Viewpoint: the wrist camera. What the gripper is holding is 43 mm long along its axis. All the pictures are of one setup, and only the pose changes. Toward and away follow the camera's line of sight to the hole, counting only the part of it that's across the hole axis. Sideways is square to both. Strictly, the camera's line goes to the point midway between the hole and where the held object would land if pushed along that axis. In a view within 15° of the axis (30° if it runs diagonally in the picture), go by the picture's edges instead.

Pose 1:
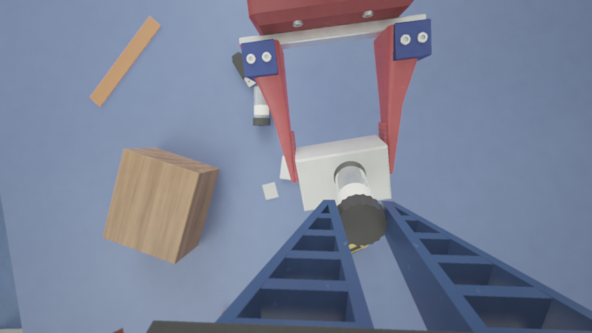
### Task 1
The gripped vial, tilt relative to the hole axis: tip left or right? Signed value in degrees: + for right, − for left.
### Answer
5
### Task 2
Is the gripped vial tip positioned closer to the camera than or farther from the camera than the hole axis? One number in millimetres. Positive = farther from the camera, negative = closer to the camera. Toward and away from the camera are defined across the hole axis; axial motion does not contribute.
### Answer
0
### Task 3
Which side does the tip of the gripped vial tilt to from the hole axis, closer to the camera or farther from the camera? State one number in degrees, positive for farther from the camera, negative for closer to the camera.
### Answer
-2

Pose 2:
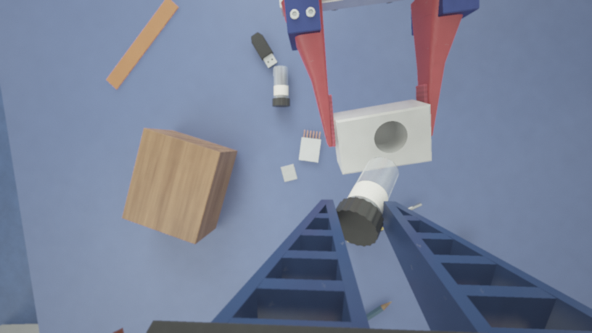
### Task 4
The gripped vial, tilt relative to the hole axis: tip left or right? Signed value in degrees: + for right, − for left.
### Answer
28
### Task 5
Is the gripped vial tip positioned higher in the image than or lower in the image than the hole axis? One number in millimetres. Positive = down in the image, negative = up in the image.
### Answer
13
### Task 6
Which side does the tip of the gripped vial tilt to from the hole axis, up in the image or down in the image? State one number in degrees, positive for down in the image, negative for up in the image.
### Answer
-18

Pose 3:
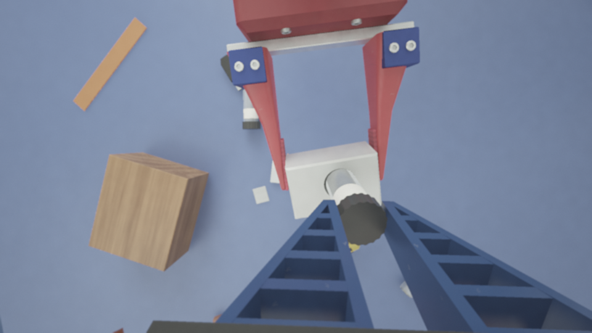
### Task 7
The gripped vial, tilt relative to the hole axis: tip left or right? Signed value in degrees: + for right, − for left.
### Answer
-2
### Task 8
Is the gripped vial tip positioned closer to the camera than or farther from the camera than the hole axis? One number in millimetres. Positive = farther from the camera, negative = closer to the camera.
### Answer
-2
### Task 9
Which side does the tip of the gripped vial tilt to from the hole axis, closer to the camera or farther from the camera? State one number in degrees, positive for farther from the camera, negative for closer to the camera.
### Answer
-1

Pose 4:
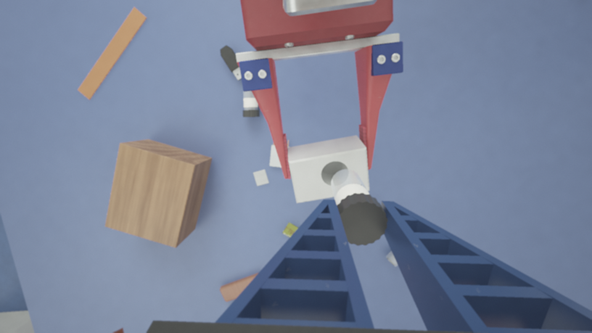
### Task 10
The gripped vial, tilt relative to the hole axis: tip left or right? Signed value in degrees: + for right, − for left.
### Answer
1
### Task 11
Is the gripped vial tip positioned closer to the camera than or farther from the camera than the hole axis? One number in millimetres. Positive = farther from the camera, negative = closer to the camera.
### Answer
-9
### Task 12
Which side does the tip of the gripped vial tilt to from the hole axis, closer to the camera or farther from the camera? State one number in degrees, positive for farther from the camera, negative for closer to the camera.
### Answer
6

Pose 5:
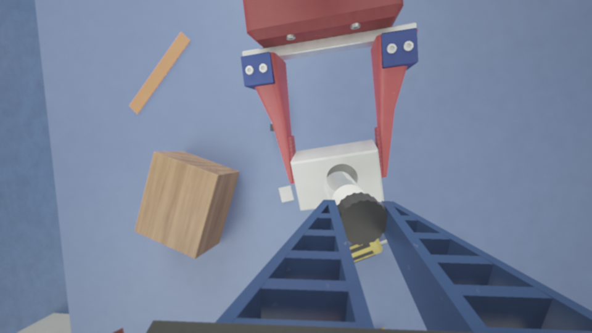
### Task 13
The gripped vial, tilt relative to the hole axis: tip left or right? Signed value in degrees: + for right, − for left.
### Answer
-13
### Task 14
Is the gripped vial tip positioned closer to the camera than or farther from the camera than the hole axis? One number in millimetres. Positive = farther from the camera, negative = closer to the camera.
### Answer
-1
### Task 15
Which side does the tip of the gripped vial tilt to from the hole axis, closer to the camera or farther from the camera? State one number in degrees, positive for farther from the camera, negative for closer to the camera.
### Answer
0

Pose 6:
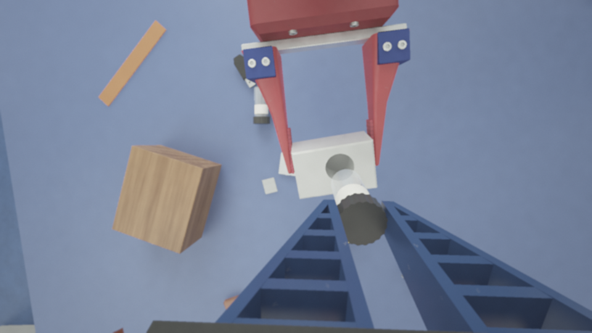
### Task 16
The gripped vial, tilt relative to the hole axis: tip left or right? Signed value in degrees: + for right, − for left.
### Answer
0
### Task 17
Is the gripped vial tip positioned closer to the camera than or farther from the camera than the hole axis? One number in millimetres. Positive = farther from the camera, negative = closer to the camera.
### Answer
0
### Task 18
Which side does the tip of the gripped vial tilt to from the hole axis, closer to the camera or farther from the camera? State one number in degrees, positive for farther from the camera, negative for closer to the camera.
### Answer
0

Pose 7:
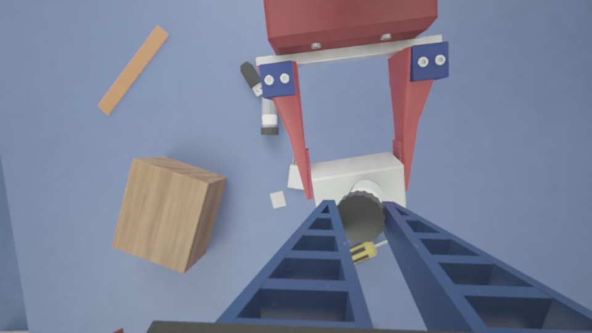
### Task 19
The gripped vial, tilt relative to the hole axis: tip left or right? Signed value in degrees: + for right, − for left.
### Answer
10
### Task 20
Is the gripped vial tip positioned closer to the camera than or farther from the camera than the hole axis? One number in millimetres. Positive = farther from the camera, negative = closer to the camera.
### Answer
-3
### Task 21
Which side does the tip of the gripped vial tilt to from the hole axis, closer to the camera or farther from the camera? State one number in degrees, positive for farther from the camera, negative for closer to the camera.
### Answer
18

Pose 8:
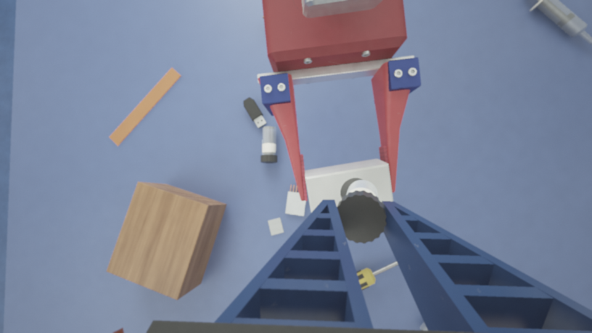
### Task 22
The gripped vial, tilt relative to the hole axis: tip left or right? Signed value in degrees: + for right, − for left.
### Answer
13
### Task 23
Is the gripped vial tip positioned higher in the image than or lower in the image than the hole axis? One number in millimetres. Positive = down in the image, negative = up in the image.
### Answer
-3
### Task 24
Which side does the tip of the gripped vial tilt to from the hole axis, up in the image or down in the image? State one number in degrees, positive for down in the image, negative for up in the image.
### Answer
0
